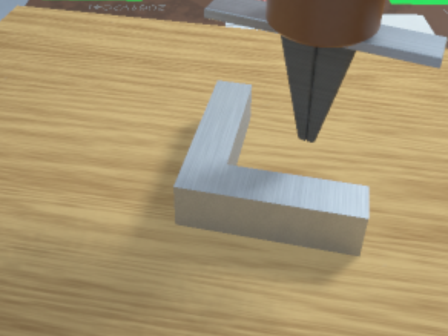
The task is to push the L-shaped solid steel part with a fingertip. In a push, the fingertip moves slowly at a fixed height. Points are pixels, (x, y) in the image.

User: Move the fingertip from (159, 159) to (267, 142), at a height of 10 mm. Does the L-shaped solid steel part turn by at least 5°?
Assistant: Yes.

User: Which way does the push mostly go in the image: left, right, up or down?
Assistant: right
